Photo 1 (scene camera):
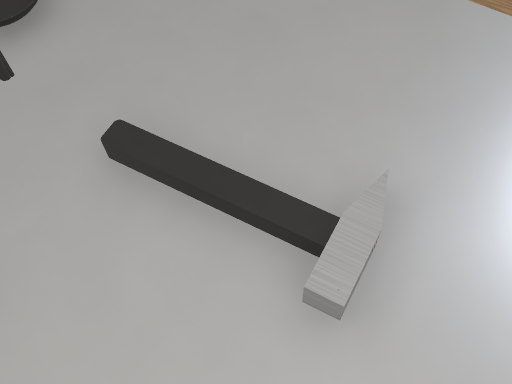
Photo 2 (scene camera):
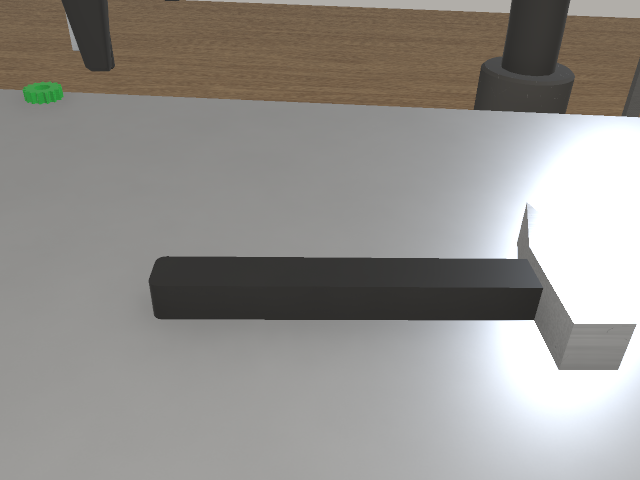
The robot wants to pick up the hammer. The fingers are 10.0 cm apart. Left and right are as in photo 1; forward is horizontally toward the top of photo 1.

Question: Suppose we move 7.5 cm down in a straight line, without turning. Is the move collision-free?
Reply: Yes
